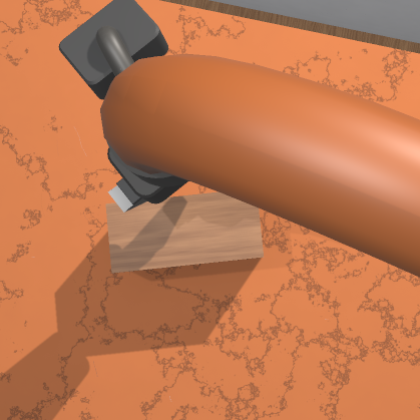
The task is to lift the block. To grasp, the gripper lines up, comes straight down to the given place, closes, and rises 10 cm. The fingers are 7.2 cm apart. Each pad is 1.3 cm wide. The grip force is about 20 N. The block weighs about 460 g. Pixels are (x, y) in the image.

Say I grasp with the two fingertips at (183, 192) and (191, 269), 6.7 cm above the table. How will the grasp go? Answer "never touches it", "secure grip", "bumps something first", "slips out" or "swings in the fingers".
secure grip
